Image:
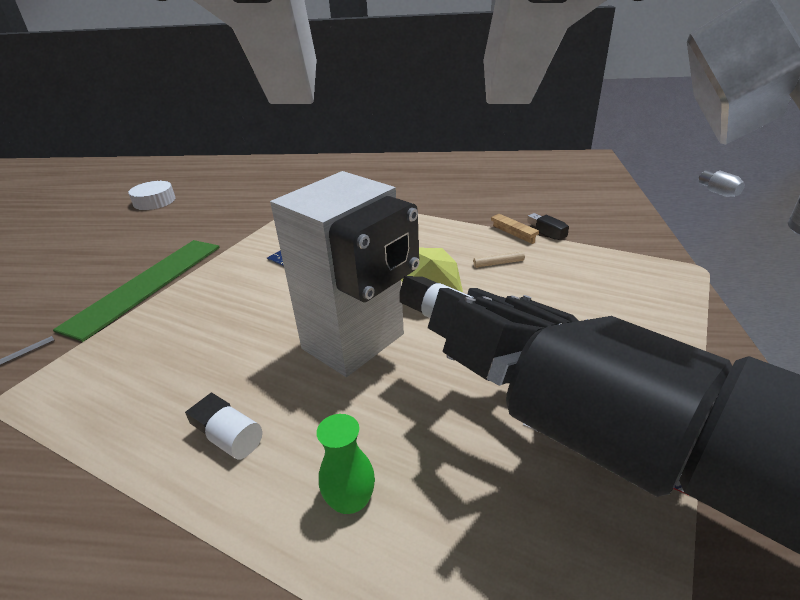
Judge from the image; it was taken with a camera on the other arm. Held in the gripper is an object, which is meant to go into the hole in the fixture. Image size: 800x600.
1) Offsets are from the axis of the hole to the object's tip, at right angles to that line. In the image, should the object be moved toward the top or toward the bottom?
Top
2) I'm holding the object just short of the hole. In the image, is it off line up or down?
down
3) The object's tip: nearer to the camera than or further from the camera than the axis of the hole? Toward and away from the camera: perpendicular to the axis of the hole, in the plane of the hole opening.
Further
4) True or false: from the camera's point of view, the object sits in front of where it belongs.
False
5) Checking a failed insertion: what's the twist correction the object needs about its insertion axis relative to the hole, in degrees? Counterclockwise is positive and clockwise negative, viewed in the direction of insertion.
28°
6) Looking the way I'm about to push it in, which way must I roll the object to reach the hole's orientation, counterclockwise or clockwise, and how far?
Counterclockwise, 28°.
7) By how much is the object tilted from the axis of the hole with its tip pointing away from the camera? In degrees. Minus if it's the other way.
0
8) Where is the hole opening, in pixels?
(397, 252)
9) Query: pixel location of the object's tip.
(409, 289)
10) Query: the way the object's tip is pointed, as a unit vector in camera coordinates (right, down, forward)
[-0.75, -0.35, 0.56]
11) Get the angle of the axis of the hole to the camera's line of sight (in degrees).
53
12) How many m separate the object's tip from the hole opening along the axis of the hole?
0.008 m
